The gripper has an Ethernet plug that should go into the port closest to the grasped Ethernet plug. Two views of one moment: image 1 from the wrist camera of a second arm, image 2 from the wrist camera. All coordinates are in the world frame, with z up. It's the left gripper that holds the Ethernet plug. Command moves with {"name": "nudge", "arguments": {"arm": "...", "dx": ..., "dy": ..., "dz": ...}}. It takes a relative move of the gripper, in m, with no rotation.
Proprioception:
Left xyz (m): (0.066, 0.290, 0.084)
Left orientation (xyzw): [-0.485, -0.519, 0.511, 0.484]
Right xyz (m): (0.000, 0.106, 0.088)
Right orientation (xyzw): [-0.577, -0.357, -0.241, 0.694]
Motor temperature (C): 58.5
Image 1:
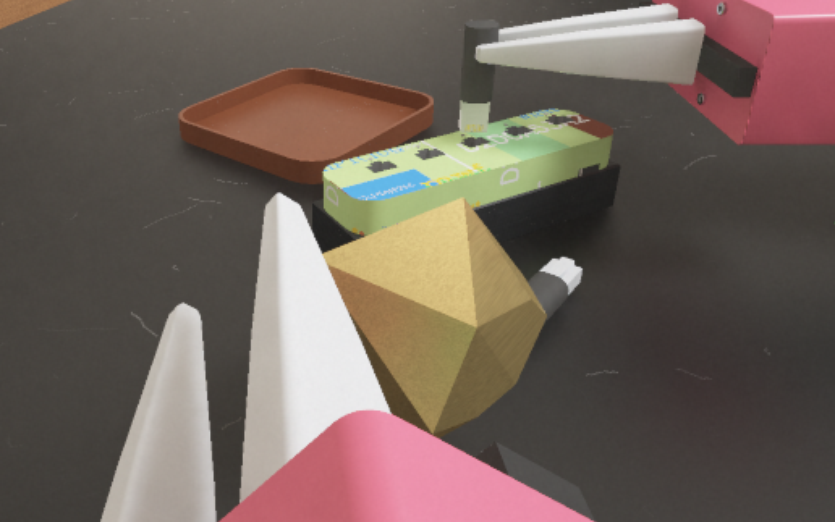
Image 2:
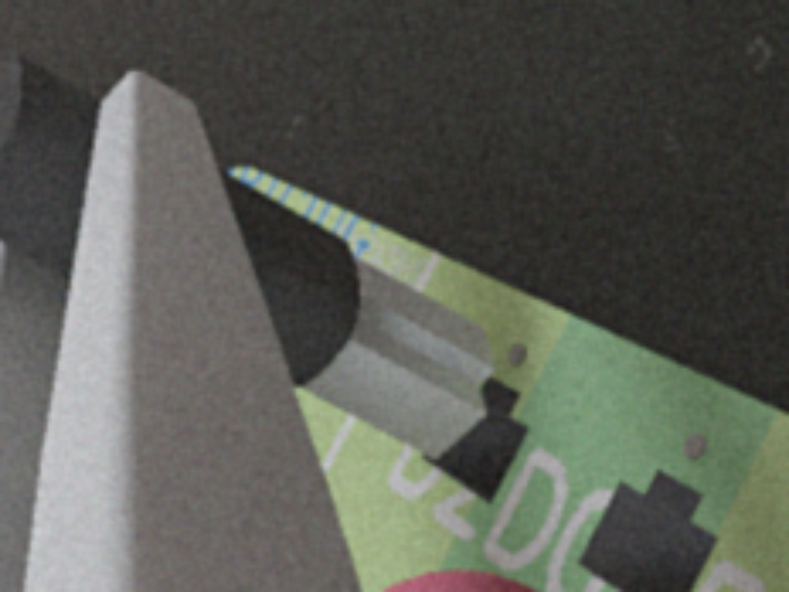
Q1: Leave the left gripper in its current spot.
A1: {"name": "nudge", "arguments": {"arm": "left", "dx": 0.000, "dy": 0.000, "dz": 0.000}}
